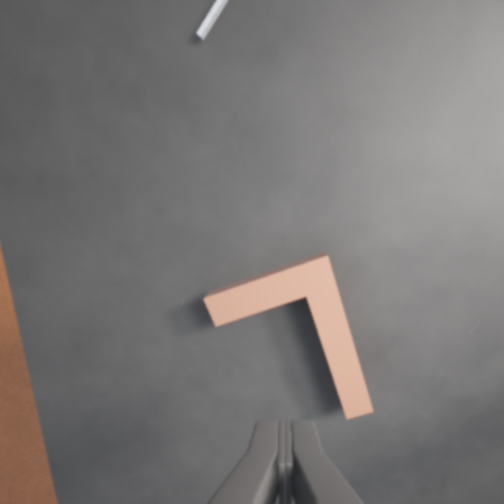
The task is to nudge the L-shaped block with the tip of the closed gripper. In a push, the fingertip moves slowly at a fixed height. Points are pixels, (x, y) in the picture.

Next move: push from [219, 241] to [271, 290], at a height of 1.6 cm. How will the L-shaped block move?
It slides along with almost no turn.
